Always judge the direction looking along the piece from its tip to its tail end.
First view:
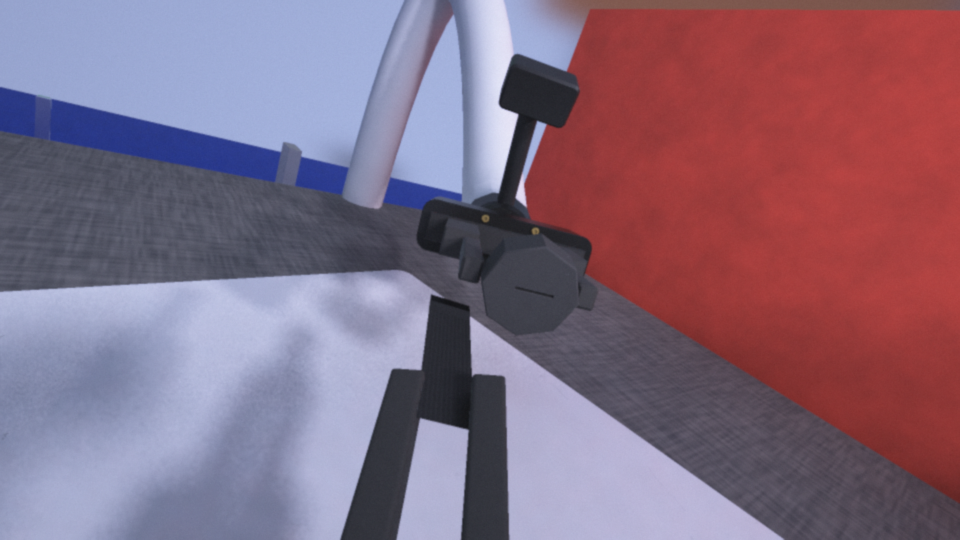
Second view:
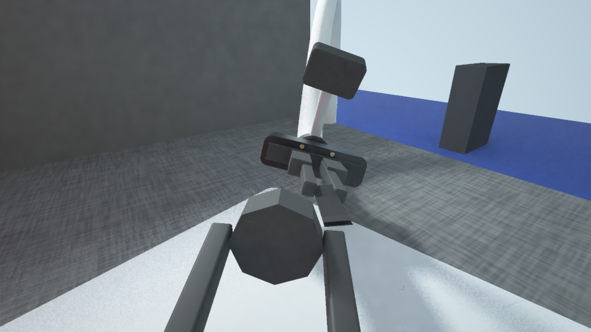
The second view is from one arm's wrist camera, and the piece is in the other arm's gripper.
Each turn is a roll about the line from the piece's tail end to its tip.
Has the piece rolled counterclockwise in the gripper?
yes
